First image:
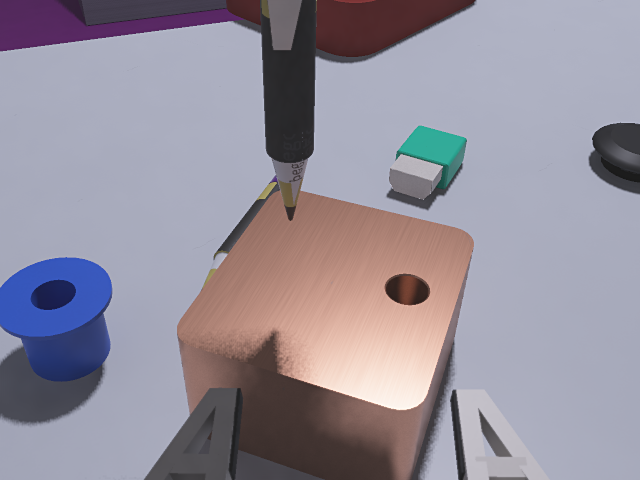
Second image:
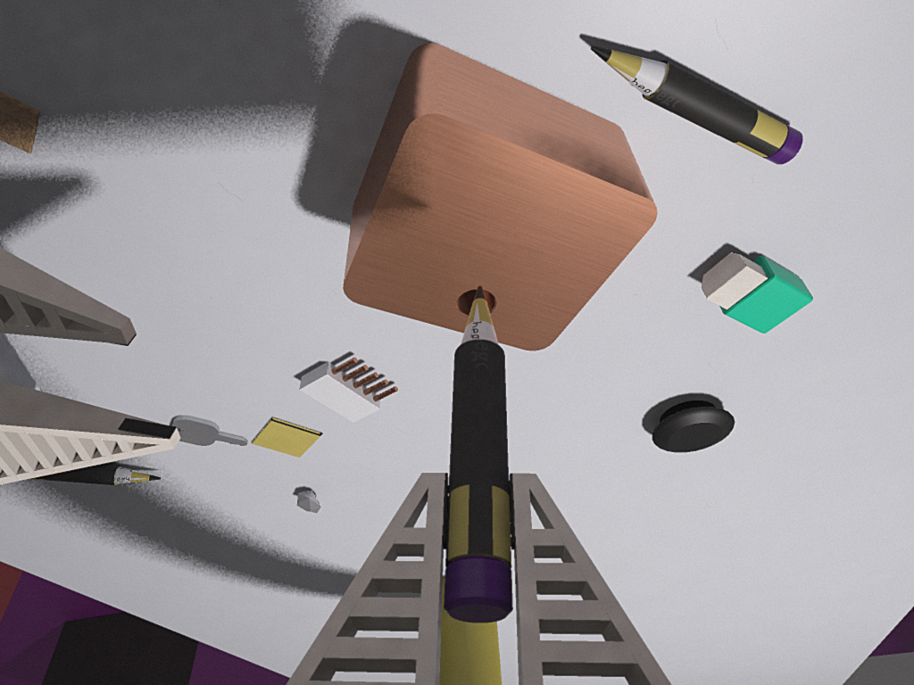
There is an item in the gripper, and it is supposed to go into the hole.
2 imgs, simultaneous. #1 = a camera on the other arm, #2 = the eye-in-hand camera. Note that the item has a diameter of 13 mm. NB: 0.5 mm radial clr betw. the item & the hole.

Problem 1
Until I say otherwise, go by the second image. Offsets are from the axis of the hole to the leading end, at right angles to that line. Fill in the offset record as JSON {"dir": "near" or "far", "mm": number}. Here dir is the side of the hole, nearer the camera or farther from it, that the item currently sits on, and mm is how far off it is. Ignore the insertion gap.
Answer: {"dir": "near", "mm": 38}
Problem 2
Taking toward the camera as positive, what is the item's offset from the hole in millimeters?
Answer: 38 mm
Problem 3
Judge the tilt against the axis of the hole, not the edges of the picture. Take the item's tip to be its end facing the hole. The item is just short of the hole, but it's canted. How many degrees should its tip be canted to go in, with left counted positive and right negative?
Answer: +3.9°
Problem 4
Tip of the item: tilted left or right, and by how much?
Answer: Right by 3.9°
